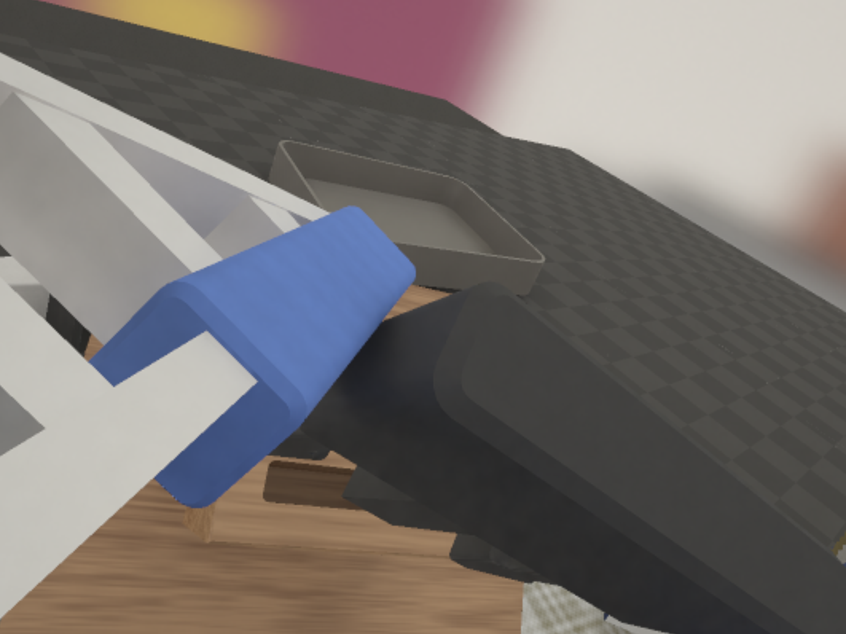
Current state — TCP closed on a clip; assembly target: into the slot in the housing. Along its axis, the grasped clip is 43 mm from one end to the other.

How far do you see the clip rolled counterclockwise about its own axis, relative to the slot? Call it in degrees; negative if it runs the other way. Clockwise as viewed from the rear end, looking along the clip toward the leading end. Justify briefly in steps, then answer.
Across its leading end, its midline runs from [364, 511] to [385, 466]
Matched to the slot, that would run from [372, 513] to [378, 464]
So it's rolled about 20° clockwise
Final answer: -20

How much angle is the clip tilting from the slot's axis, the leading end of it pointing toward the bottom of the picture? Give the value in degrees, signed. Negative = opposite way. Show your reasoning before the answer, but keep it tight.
Leading end at [375, 488]
30 mm back along its center line: [551, 494]
If it were straight, that would be at [497, 487]
The difference has a component of 6.1 px toward the bottom of the picture
At about 13.68 px/mm, that's 6.1 / 13.68 = 0.4 mm
Its rear end leans asin(0.4 / 30) = 1° that way, so its leading end points toward the top of the picture
Final answer: -1

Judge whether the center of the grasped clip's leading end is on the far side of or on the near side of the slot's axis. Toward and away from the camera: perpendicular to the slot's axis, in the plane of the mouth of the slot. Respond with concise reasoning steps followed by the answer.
Leading end at [375, 488], slot at [384, 492]
Gap along the axis ≈ 26.4 mm
Pushed straight in, it lands at [321, 488]
Its miss has a component of 64.0 px to the near side
Scale that way ≈ 6.41 px/mm
Offset = 64.0 / 6.41 = 10.0 mm
Final answer: near side

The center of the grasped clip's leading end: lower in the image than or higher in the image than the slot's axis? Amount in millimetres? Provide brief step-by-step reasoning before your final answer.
Leading end at [375, 488], slot at [384, 492]
Gap along the axis ≈ 26.4 mm
Pushed straight in, it lands at [321, 488]
Its miss has a component of 3.6 px toward the top of the picture
Scale that way ≈ 6.94 px/mm
Offset = 3.6 / 6.94 = 0.5 mm
Final answer: 0.5 mm higher

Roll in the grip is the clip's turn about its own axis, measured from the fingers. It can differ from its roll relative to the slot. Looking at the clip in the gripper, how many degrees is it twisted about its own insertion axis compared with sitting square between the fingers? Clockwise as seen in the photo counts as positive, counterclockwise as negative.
-16°

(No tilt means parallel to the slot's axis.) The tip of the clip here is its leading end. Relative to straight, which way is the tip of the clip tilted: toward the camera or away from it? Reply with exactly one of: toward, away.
toward

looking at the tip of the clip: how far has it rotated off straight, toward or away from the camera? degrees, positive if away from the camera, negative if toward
-10°
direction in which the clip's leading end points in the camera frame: [-0.59, 0.25, 0.77]
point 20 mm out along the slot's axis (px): [434, 493]
